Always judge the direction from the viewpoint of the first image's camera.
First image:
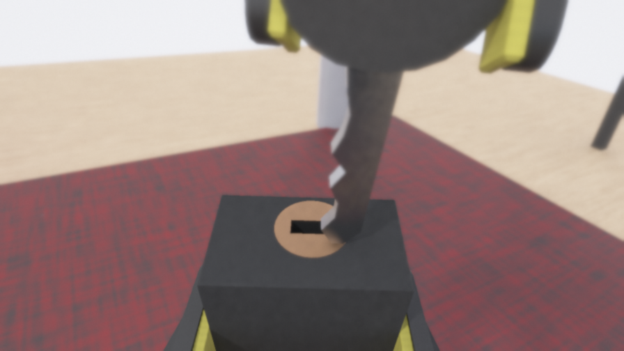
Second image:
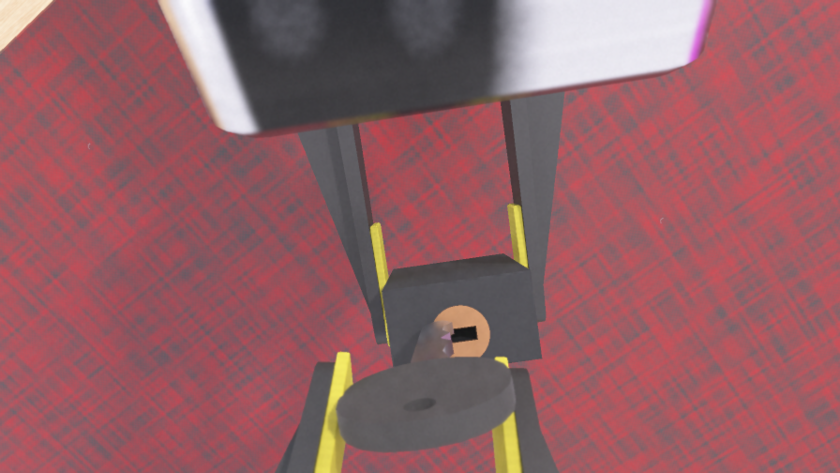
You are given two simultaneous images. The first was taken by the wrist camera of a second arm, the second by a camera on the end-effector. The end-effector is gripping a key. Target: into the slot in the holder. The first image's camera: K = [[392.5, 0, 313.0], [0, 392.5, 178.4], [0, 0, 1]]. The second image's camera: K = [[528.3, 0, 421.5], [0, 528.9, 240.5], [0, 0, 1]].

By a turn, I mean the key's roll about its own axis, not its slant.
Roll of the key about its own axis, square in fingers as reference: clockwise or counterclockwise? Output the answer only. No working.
counterclockwise
